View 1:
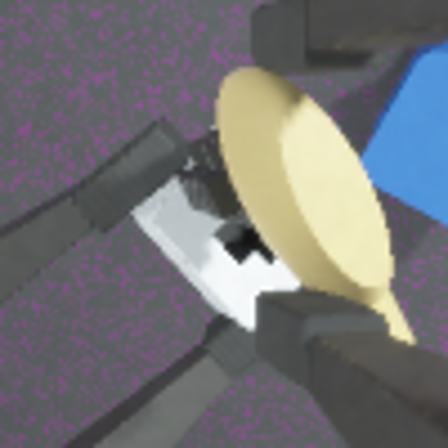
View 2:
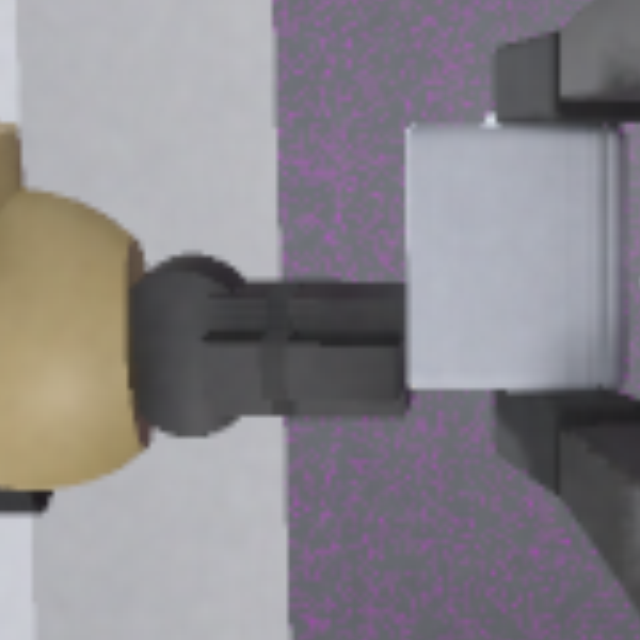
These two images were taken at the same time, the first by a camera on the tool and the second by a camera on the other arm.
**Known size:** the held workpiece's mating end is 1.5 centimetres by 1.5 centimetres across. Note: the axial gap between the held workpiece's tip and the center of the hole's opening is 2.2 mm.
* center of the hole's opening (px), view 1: (257, 221)
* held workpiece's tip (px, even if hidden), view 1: (218, 172)
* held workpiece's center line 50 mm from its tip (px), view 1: (303, 190)
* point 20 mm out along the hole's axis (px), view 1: (288, 229)
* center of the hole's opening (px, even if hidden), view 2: (426, 250)
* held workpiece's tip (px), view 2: (408, 350)
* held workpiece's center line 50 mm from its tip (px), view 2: (5, 341)
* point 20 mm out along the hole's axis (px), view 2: (263, 249)
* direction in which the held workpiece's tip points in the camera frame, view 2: [1.00, 0.01, -0.07]
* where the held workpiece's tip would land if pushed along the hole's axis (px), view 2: (426, 351)
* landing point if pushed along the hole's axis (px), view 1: (215, 172)
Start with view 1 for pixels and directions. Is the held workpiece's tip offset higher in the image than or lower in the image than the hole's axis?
higher
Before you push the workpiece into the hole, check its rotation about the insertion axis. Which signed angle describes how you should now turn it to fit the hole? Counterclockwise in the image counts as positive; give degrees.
+14°
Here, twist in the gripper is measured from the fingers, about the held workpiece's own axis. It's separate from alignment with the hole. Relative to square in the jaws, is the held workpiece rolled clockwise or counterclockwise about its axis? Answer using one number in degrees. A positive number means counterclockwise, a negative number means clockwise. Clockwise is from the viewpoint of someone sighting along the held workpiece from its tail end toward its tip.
27
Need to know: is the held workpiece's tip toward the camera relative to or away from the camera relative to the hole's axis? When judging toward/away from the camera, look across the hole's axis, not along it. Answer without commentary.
toward
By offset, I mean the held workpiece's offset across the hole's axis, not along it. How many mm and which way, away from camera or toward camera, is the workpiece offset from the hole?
9.9 mm toward the camera.
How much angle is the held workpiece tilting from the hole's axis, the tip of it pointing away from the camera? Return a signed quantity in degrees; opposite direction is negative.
-1
